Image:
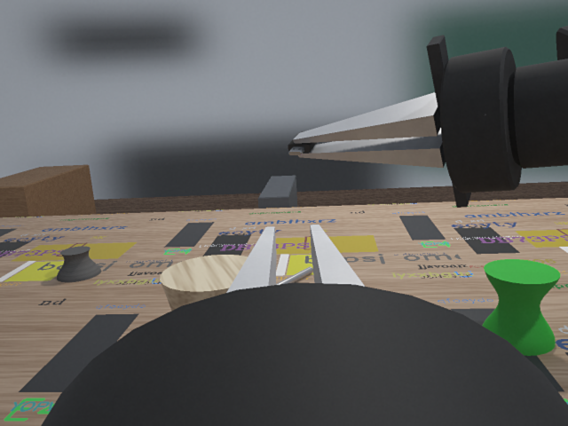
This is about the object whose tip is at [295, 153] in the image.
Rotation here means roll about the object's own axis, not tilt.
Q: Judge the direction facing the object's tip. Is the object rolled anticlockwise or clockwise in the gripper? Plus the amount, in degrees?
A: clockwise, 9°
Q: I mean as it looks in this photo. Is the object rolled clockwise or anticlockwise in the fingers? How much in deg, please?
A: clockwise, 9°
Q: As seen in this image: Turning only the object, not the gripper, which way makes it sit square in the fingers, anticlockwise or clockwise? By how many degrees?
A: anticlockwise, 9°
